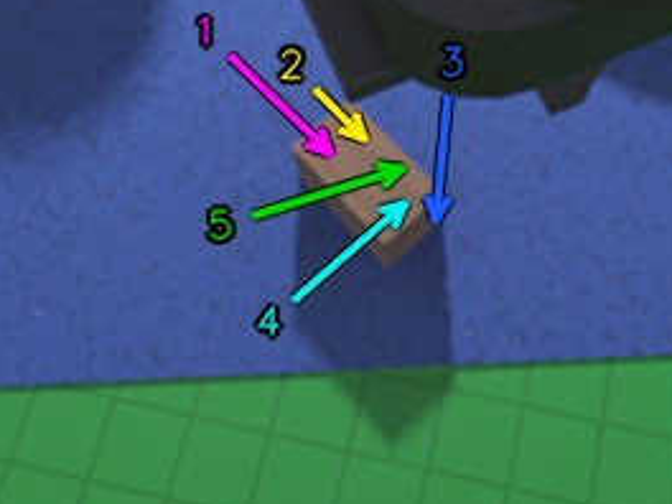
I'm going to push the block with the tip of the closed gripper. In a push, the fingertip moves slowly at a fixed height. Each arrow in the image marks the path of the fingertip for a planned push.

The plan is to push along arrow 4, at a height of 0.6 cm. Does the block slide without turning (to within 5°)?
No.
